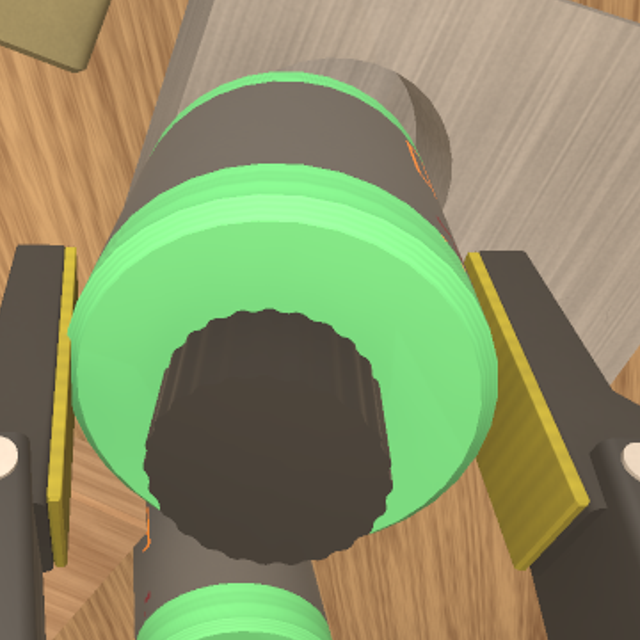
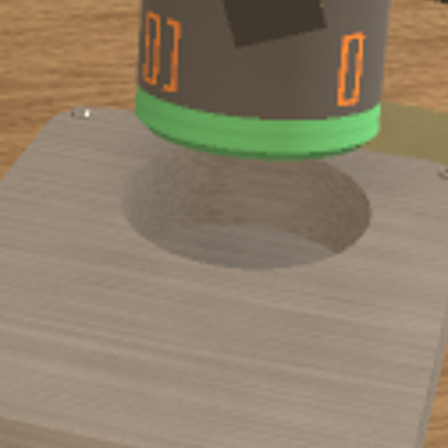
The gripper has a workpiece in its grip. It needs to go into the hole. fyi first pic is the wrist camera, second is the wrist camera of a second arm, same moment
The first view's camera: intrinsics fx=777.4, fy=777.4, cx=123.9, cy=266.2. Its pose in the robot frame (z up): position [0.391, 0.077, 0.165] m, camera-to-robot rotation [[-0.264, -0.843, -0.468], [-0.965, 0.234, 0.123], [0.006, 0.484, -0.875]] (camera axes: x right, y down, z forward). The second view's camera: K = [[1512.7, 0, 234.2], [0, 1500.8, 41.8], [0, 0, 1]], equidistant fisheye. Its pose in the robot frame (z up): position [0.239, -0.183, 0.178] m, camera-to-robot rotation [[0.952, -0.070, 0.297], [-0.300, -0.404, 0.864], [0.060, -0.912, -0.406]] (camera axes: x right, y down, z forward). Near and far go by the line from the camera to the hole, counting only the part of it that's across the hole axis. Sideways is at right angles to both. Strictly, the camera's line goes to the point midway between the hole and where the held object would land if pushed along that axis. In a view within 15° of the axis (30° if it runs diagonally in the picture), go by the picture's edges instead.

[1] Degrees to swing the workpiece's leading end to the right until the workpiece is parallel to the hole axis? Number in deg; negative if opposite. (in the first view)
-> -9

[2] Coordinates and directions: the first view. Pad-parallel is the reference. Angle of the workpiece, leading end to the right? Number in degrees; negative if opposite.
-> 12

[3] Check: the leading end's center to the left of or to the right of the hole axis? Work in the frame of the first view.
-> left

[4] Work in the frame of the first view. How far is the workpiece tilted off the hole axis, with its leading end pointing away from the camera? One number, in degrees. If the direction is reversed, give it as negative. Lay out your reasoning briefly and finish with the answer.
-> Leading end at [279, 207]
50 mm back along its center line: [269, 375]
If it were straight, that would be at [357, 388]
The difference has a component of 40.4 px nearer to the camera
At about 6.89 px/mm, that's 40.4 / 6.89 = 5.9 mm
Its back end leans asin(5.9 / 50) = 7° that way, so its leading end points further from the camera
Final answer: 7

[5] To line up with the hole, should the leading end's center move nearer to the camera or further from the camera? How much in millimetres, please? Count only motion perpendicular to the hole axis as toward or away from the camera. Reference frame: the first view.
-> further, 6.1 mm

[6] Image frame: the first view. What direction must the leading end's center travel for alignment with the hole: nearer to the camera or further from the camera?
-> further

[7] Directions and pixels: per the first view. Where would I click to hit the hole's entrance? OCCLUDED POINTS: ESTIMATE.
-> [318, 189]

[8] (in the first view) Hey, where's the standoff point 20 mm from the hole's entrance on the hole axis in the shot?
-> [346, 238]

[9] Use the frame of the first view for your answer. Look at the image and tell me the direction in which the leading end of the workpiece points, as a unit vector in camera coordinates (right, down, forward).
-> [0.20, -0.46, 0.87]

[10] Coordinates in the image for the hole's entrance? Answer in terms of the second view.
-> [246, 202]

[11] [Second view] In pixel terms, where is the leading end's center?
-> [256, 127]

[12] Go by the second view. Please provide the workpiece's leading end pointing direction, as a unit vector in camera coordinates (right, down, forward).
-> [-0.07, 0.97, 0.21]

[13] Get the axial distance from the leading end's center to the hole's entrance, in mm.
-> 11.5 mm

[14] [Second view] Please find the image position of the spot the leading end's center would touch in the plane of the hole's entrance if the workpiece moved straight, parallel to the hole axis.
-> [252, 178]

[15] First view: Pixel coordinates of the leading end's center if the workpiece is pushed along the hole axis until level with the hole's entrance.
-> [268, 181]
